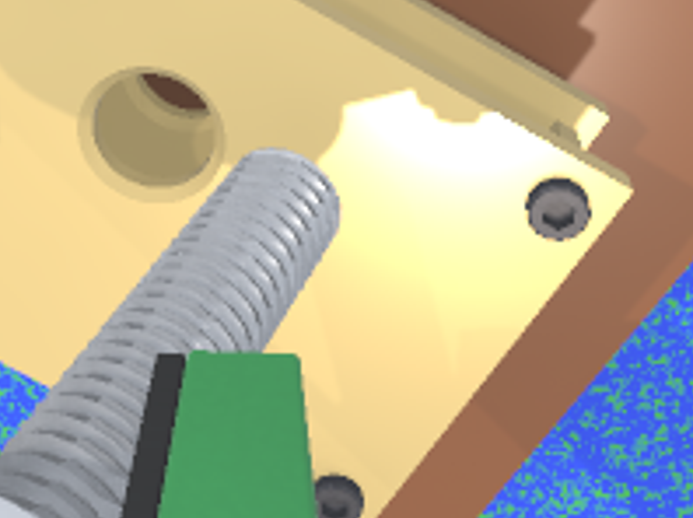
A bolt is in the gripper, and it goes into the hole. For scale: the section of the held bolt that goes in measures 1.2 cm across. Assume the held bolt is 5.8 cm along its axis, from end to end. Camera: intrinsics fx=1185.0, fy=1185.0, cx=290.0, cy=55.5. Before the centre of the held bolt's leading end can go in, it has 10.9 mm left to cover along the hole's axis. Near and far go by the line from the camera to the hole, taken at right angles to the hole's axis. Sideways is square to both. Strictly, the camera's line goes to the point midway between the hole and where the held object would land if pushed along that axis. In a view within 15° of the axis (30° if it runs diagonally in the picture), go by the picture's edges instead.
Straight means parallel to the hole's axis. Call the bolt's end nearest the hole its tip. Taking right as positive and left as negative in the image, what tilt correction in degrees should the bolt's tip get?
-13°

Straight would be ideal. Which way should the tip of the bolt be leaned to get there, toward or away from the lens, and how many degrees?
Away from the lens, 13°

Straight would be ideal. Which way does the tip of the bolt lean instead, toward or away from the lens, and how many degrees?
Toward the lens, 13°

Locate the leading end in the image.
(287, 197)

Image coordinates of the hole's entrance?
(151, 136)

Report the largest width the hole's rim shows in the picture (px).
127

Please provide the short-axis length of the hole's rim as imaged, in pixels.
111

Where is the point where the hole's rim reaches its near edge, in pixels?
(170, 83)

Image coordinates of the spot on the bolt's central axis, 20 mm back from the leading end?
(191, 330)

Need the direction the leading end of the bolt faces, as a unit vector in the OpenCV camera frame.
[0.39, -0.45, 0.80]

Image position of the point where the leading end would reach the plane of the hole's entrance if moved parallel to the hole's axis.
(299, 147)

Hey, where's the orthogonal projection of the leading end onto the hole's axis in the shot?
(125, 184)
